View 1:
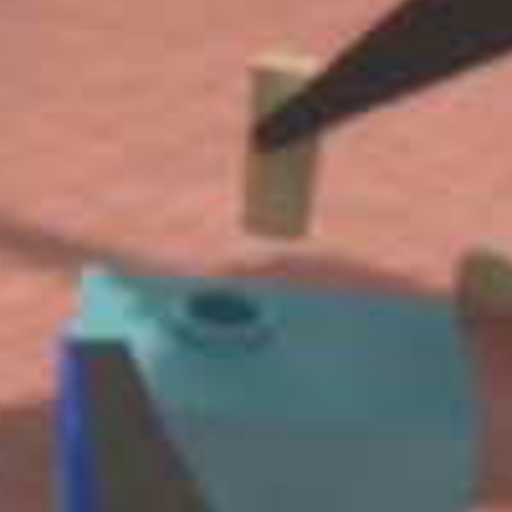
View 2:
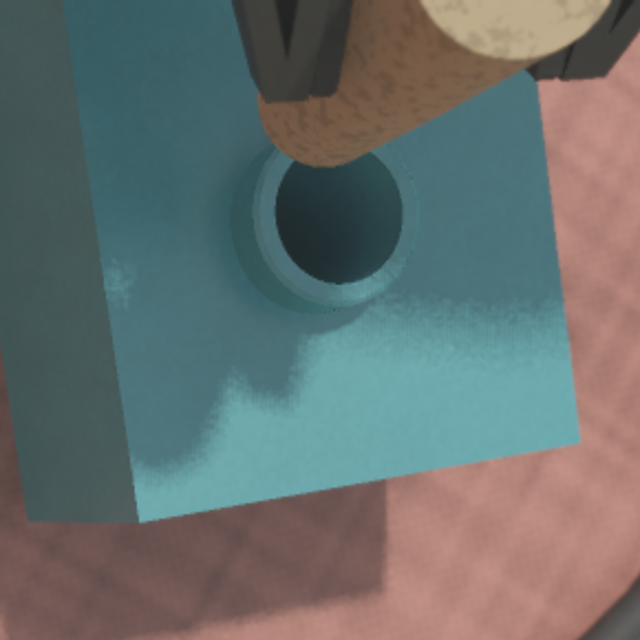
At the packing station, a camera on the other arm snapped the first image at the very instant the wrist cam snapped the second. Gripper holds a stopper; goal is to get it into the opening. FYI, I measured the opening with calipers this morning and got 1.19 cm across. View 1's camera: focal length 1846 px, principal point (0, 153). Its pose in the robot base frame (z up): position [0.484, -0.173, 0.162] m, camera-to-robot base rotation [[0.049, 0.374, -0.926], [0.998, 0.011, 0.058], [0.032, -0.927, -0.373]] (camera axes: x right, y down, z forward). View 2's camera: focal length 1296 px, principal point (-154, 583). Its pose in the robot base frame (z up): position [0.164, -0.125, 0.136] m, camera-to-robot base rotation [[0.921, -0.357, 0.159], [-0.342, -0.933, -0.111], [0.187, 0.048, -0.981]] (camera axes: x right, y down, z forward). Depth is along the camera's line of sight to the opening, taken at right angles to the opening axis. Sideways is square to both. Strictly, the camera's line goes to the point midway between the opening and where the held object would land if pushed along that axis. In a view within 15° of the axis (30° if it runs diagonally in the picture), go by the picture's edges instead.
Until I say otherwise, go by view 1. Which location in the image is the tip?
(274, 232)
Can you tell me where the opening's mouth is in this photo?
(222, 309)
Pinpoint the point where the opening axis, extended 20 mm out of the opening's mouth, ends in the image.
(232, 190)
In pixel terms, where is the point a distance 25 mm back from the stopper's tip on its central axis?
(290, 74)
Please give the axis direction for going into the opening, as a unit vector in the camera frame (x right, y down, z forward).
[-0.03, 0.93, 0.37]
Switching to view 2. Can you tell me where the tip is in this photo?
(324, 98)
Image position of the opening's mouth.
(339, 213)
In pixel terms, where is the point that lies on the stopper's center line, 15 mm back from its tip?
(417, 24)
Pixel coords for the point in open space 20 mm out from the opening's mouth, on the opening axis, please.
(500, 146)
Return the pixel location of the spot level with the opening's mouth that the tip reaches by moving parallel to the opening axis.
(254, 138)
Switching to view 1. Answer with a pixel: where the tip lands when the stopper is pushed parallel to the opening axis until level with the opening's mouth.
(268, 294)
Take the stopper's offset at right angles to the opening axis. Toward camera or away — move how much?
7.0 mm toward the camera.
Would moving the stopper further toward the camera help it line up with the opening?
Yes
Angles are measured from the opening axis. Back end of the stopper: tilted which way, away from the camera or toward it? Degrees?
Away from the camera, 9°
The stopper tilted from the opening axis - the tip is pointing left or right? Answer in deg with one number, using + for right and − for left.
-1
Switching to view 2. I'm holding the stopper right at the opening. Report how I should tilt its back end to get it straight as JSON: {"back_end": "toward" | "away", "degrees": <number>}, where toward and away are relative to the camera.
{"back_end": "away", "degrees": 9}
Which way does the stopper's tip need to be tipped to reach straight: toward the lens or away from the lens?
Toward the lens, by 9°.
